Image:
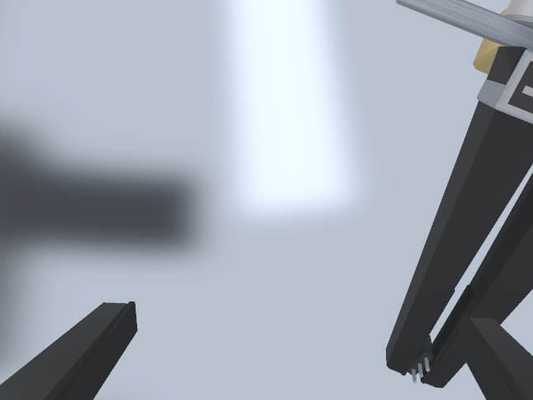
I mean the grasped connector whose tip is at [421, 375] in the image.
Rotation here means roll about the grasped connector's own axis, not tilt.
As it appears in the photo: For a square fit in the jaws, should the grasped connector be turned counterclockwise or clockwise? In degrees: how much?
counterclockwise, 16 deg
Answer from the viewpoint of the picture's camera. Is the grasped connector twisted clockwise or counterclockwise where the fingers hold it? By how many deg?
clockwise, 16 deg
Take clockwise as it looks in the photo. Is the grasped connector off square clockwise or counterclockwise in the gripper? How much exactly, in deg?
clockwise, 16 deg
